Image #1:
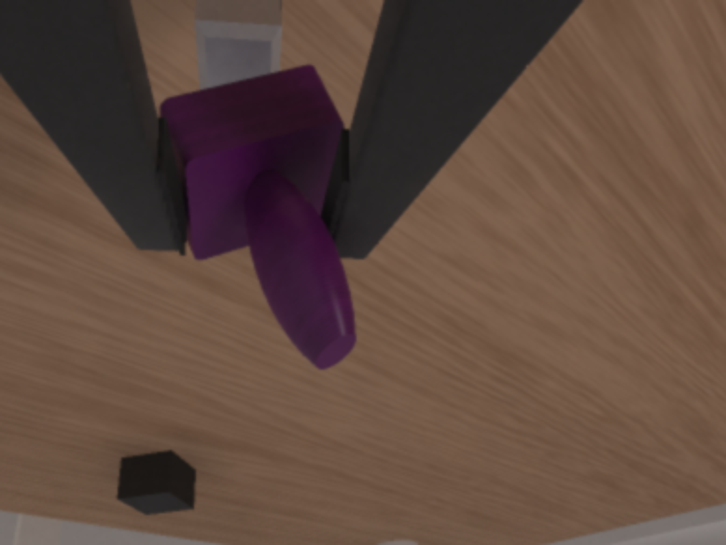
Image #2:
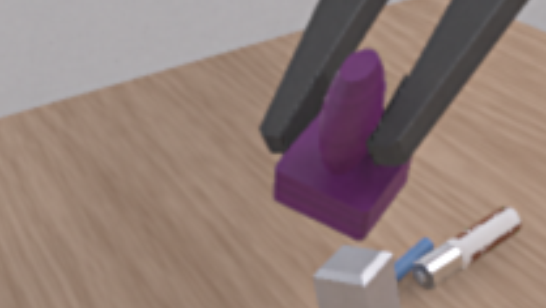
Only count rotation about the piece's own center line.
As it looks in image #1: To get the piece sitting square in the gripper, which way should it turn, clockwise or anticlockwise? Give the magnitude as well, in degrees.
anticlockwise, 2 degrees
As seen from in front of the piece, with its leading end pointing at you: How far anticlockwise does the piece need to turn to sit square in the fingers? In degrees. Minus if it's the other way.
-2
